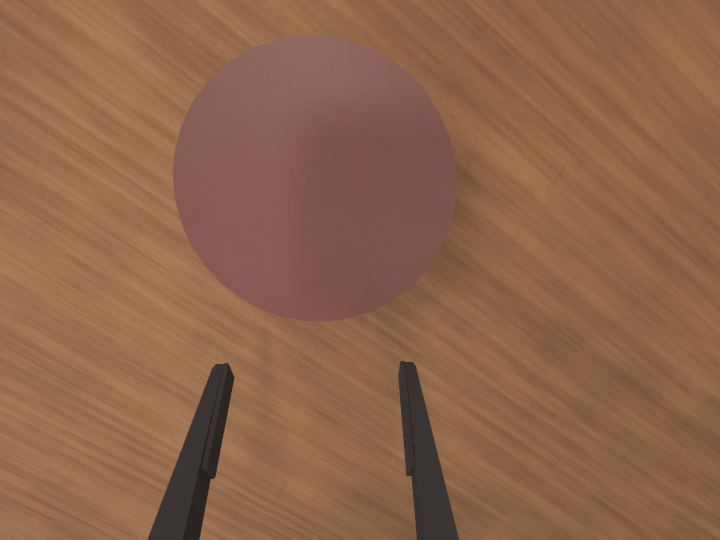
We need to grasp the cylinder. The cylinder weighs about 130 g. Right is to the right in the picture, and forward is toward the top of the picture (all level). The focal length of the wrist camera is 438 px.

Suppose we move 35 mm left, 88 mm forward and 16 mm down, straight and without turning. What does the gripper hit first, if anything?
The cylinder

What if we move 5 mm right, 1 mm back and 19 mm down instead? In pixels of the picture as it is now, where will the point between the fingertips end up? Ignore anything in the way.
(337, 337)

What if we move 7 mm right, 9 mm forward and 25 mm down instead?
(342, 301)

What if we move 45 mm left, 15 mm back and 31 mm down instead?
(195, 360)
